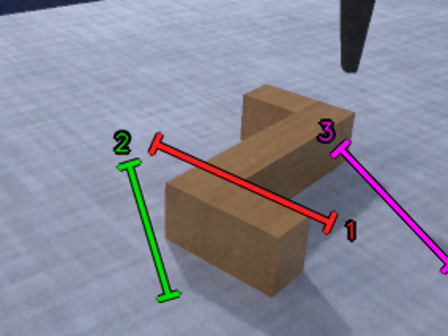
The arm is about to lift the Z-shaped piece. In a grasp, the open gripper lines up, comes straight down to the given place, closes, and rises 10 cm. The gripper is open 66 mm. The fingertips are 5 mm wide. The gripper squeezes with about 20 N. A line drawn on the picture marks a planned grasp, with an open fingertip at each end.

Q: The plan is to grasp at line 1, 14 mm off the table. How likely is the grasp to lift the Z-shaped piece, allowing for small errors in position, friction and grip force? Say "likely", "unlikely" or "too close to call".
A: likely
